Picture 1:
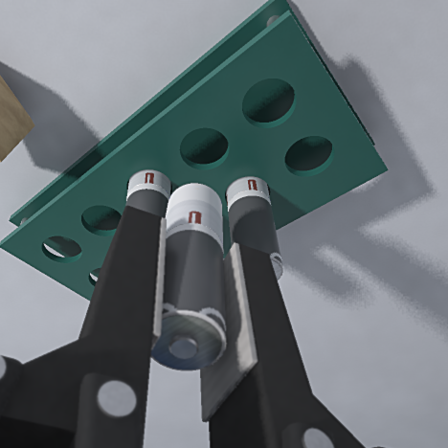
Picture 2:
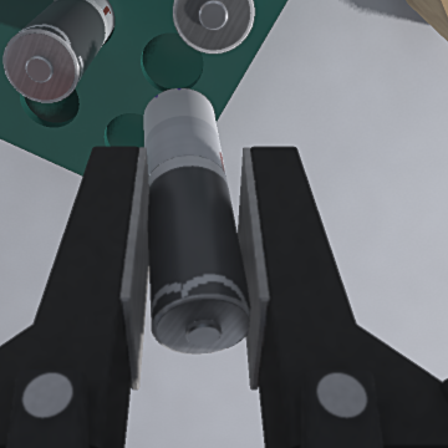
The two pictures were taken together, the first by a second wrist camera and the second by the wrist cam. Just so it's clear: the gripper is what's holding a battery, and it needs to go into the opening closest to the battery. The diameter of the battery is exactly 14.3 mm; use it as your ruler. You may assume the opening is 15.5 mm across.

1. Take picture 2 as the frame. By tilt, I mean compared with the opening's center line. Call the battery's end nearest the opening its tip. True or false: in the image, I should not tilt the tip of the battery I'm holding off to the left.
True
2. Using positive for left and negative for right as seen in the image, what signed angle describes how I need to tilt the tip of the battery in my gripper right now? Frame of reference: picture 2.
-11°
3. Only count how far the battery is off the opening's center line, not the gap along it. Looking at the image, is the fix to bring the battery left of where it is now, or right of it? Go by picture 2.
The fix is to bring it left.
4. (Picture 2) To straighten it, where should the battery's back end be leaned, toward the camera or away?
It should be leaned toward the camera.
